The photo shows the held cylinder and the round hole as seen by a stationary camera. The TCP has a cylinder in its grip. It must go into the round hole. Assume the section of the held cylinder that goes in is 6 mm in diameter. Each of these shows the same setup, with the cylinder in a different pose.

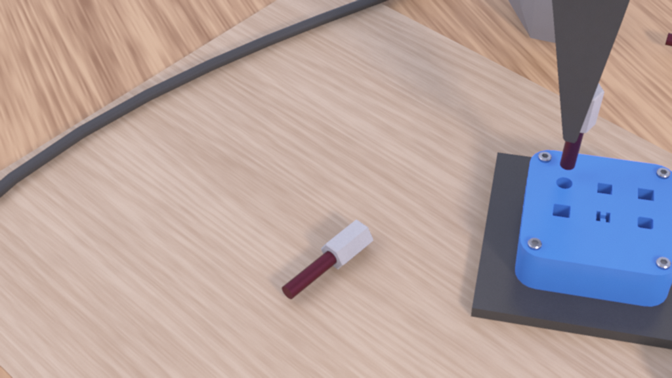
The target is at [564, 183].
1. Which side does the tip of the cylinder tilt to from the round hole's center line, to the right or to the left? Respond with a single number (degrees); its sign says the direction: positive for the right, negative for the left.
-2

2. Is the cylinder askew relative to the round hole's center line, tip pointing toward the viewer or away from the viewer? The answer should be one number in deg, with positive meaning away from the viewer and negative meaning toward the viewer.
5

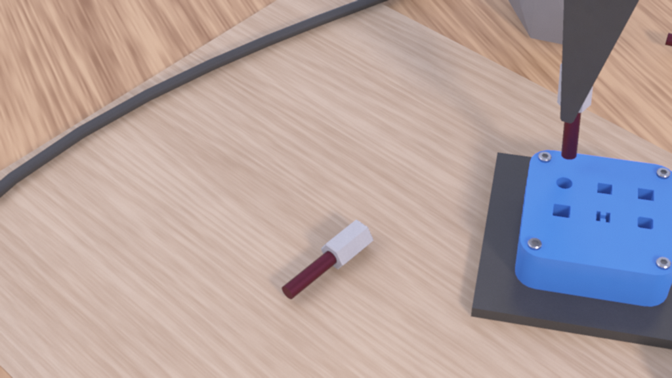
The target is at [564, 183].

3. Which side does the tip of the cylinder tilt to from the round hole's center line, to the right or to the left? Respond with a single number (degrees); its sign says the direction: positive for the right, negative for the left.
4

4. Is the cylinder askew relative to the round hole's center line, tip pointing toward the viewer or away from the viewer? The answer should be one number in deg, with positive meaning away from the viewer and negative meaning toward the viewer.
-4

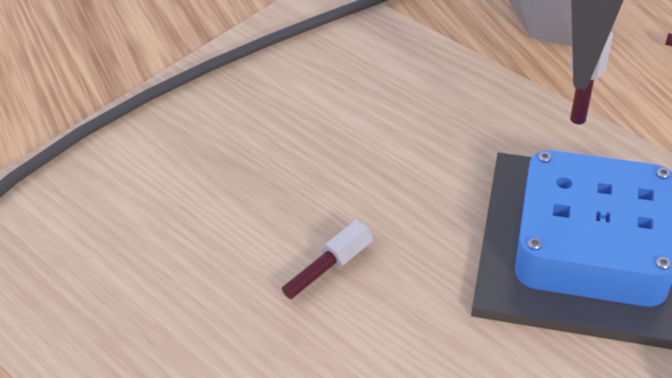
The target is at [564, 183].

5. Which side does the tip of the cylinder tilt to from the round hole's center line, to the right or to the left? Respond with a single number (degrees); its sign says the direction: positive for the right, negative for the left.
0

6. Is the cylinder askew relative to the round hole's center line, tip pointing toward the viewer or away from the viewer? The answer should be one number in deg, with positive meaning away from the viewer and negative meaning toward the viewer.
2

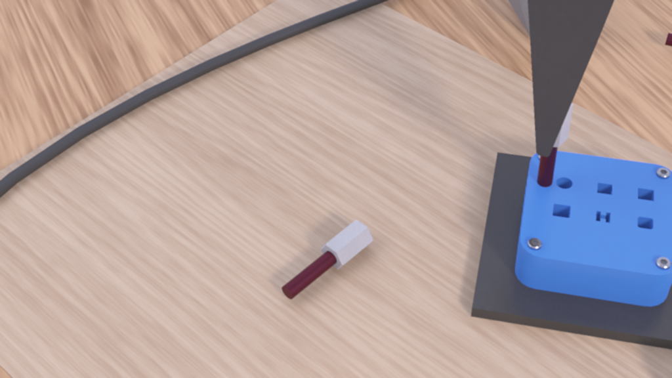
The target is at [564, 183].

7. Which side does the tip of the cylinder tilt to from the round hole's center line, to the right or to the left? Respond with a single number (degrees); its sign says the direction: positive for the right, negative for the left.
1

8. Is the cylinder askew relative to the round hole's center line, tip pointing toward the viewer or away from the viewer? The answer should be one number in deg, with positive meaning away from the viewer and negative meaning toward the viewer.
2
